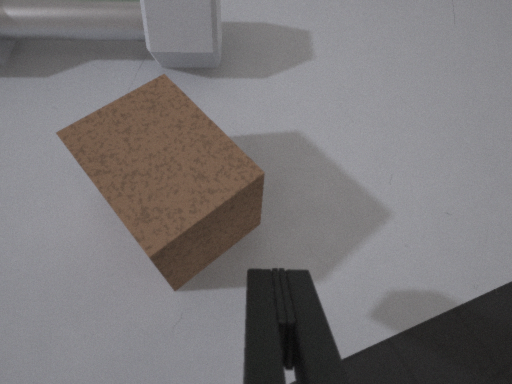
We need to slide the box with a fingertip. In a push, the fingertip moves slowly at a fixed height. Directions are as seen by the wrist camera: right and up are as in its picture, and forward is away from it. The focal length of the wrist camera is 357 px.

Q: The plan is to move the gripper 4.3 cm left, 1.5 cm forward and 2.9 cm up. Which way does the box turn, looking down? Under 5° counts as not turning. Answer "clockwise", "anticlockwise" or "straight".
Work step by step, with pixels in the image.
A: The push goes from (277, 287) to (168, 206).
In the image, it goes mostly left.
The center of mass is at (169, 183). Projected to the push's height, it's at (161, 161).
The push's line passes below the center of mass.
Pushing left, below the center of mass, turns it clockwise.
Answer: clockwise

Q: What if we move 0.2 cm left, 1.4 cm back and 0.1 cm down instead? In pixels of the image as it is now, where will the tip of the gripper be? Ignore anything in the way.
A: (274, 301)

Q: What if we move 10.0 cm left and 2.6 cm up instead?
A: (3, 216)

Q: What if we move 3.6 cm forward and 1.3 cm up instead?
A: (272, 239)

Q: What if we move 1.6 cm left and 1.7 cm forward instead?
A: (235, 276)
